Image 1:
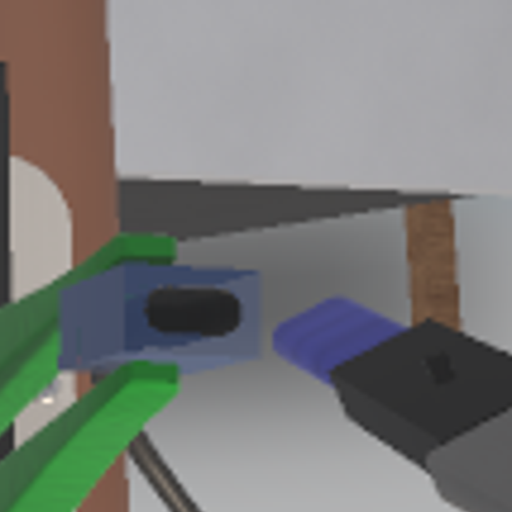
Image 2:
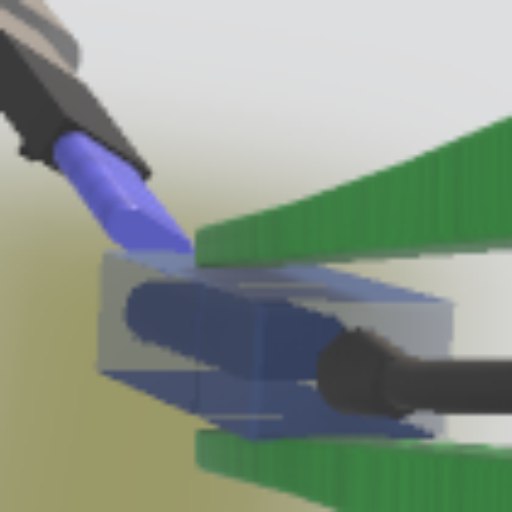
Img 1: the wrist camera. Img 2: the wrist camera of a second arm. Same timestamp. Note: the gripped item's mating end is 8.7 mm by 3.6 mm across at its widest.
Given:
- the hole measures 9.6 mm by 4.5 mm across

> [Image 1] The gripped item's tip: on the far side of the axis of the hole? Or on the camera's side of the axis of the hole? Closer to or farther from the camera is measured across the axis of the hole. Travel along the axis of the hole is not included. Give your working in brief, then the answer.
Image 1: tip at x=312, y=326, hole at x=193, y=310
Image 2: tip at x=151, y=241, hole at x=187, y=311
Let g be the gap along the axis, d the offset away from image 1's camera, and s the offset downward in image 1
s ≈ 4.5 mm
In image 1 it looks 9.9 mm out along the axis: 0.29 g + 0.96 d - 0.03 s = 9.9
In image 2 it looks 4.7 mm out along the axis: 0.4 g - 0.92 d = 4.7
Solving: g = 21.1 mm, d = 4.1 mm
Answer: Far side

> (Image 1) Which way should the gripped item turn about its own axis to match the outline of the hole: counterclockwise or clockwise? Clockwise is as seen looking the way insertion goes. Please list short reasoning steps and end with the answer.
Across its tip, its midline runs from x=274, y=346 to x=351, y=306
Matched to the hole, that would run from x=271, y=324 to x=353, y=328
So it's rolled about 30° counterclockwise
Answer: Clockwise

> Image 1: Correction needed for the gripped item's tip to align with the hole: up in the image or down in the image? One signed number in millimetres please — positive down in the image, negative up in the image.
-4.5

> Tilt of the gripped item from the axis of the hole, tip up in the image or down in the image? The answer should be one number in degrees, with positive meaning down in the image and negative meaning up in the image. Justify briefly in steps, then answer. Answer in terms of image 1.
Tip at x=312, y=326
30 mm back along its center line: x=447, y=400
If it were straight, that would be at x=435, y=295
The difference has a component of 105.1 px down in the image
At about 12.41 px/mm, that's 105.1 / 12.41 = 8.5 mm
Its rear end leans asin(8.5 / 30) = 16° that way, so its tip points up in the image
Answer: -16
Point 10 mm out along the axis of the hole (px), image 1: x=223, y=301
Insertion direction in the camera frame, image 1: [-0.38, 0.03, 0.92]
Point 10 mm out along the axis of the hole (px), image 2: x=138, y=294
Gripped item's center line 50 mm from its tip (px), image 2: x=10, y=52
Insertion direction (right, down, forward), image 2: [0.35, 0.11, -0.93]
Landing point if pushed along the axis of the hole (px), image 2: x=254, y=271
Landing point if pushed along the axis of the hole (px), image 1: x=243, y=343
